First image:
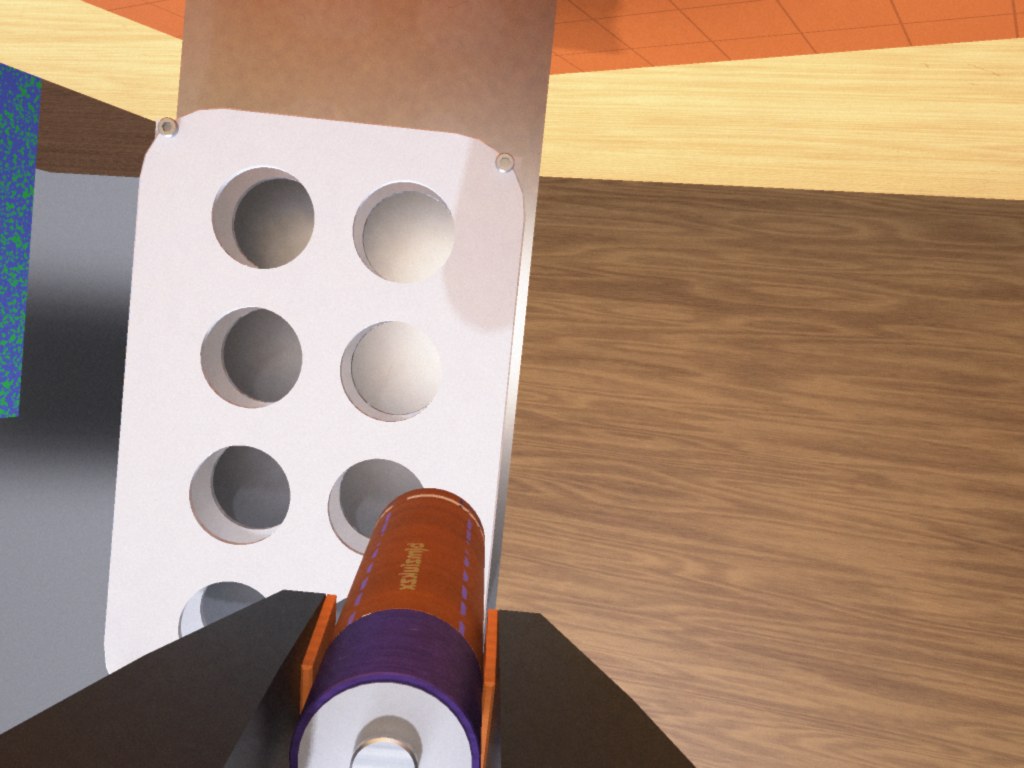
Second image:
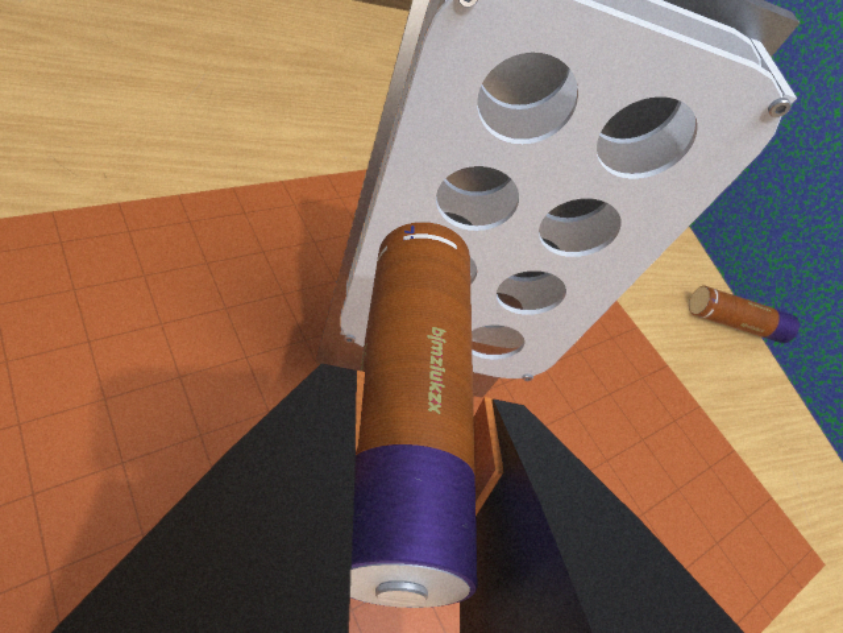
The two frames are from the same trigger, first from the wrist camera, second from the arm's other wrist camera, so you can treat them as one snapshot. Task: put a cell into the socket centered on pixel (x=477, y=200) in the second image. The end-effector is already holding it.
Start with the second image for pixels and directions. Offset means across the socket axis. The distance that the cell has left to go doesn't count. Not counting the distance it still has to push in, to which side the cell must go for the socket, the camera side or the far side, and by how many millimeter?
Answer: To the far side, 3.7 mm.
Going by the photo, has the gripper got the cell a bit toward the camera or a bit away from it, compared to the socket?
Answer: A bit toward the camera, 3.7 mm.
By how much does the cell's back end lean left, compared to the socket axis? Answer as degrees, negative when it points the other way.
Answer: -1
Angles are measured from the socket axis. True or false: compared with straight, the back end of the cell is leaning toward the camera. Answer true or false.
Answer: true
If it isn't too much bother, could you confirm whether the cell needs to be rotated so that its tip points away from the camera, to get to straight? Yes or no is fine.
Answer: No
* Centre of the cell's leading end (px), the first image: (429, 541)
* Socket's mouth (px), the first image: (378, 508)
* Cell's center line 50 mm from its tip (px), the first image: (403, 672)
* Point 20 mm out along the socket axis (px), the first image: (364, 530)
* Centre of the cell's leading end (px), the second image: (424, 257)
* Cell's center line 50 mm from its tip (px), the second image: (410, 457)
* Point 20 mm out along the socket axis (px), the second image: (476, 256)
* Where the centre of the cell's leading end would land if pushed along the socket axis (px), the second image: (430, 187)
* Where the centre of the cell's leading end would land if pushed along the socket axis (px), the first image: (437, 513)
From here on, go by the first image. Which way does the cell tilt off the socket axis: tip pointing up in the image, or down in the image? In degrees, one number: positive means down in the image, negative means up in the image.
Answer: -6
